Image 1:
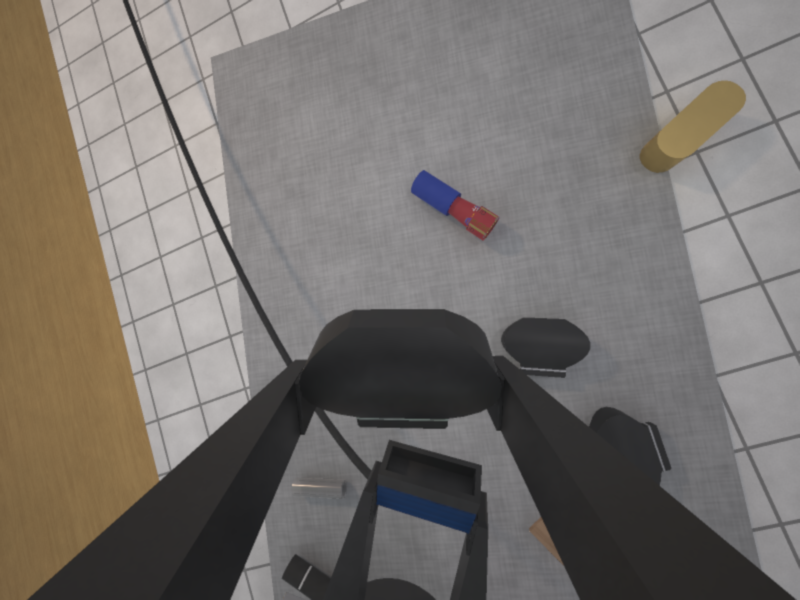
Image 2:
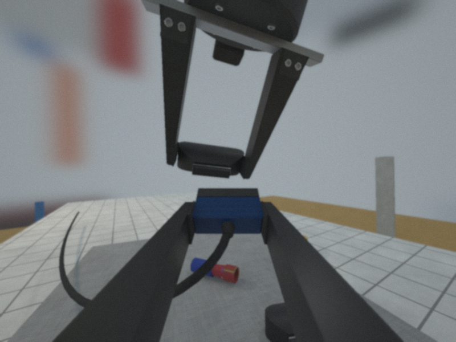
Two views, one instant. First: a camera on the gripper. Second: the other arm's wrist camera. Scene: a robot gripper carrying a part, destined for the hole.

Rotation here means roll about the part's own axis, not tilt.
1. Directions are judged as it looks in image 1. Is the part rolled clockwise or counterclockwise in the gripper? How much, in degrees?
Clockwise, 4°

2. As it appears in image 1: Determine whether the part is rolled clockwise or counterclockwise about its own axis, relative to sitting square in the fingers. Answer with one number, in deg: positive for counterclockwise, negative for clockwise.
-4

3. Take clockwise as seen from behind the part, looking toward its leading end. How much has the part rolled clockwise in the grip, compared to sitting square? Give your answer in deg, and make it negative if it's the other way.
4

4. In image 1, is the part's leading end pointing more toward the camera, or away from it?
Away
